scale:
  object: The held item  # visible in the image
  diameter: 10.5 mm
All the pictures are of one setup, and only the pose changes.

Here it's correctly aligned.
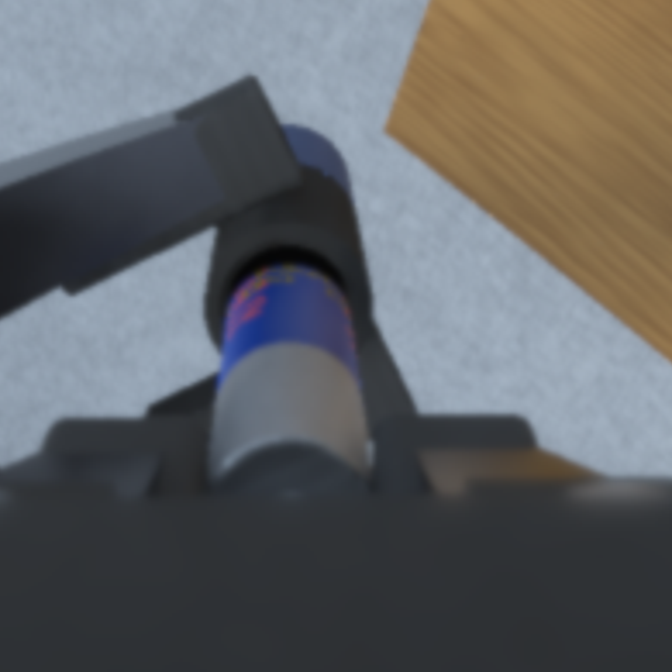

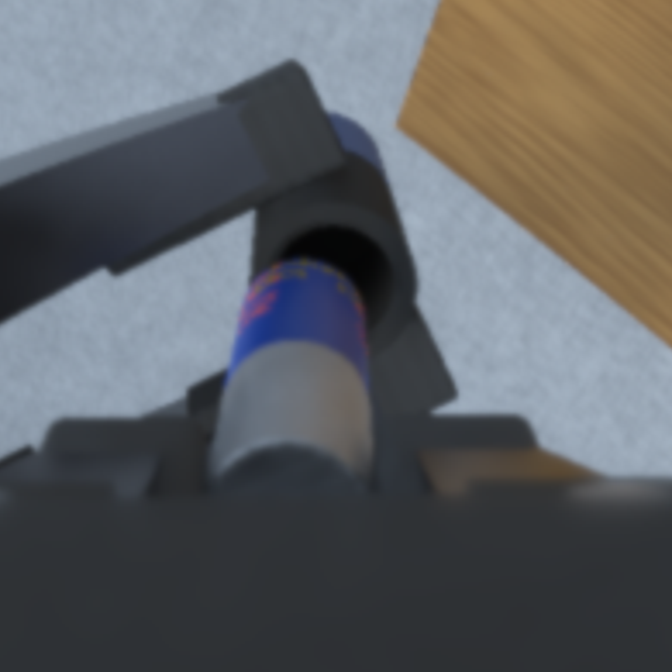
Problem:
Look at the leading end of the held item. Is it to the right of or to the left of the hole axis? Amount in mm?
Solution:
left, 3 mm
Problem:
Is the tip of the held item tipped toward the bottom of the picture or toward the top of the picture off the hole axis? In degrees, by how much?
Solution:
up, 1°
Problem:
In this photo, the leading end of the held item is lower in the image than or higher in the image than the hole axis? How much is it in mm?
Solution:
lower, 1 mm
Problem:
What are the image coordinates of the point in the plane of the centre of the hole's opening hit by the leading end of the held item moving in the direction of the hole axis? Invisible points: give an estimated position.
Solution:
(301, 295)
